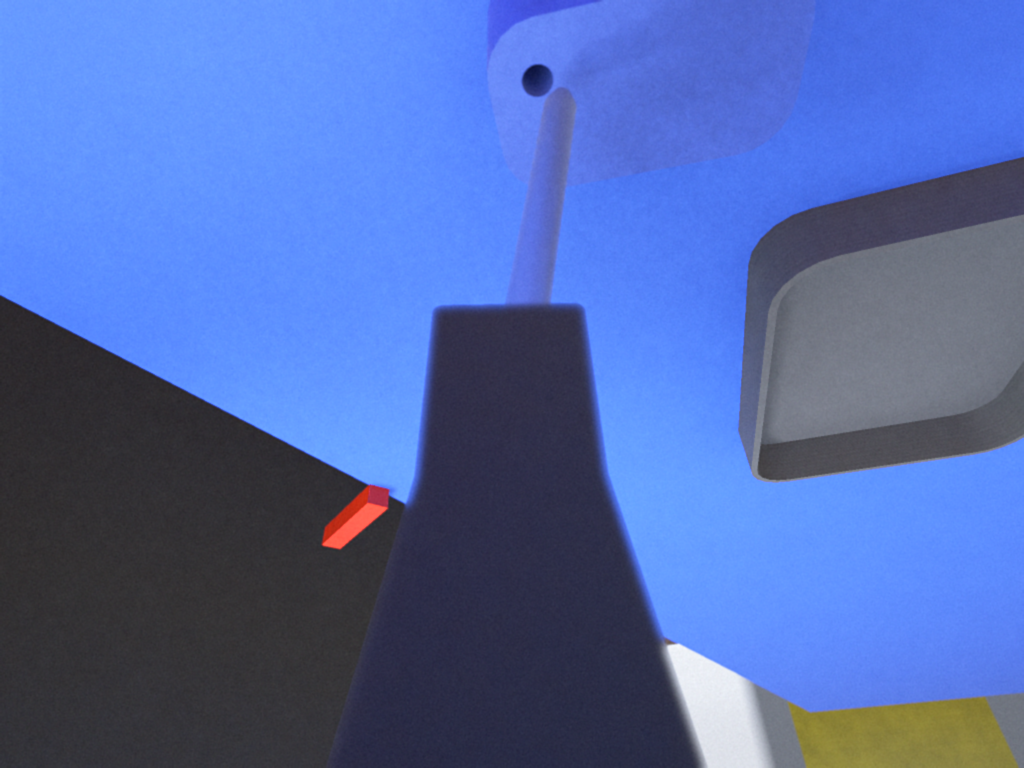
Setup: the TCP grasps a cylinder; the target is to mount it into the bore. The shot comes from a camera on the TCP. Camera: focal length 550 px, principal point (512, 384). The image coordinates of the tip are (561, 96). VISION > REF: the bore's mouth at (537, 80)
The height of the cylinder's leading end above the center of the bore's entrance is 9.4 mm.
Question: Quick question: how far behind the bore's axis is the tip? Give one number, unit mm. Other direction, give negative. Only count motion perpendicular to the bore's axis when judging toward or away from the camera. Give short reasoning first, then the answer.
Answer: Tip at (561, 96), bore at (537, 80)
Gap along the axis ≈ 9.4 mm
Pushed straight in, it lands at (557, 72)
Its miss has a component of 3.8 px toward the viewer
Scale that way ≈ 5.6 px/mm
Offset = 3.8 / 5.6 = 0.7 mm
So: -0.7
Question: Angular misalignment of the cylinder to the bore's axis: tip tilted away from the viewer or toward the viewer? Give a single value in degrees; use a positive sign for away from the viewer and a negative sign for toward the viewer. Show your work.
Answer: If it were straight, the cylinder would be seen about 26° from end-on
It's seen about 29° from end-on
Its rear end leans 29 - 26 = 3° away from the viewer, so its tip points toward the viewer
So: -3
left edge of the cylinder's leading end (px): (551, 98)
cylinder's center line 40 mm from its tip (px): (535, 258)
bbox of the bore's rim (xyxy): [521, 63, 553, 97]
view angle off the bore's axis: 24°
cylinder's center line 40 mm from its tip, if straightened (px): (586, 244)
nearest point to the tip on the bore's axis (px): (540, 105)
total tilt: 10°
